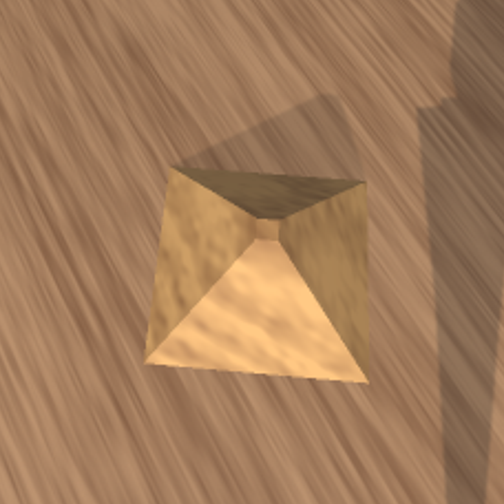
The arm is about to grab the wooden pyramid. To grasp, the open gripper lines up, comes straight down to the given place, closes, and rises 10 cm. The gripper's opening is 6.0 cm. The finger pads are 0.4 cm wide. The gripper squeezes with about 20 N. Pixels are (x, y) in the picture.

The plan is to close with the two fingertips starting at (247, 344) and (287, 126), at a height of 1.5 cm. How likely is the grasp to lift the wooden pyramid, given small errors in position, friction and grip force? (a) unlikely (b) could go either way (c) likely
a
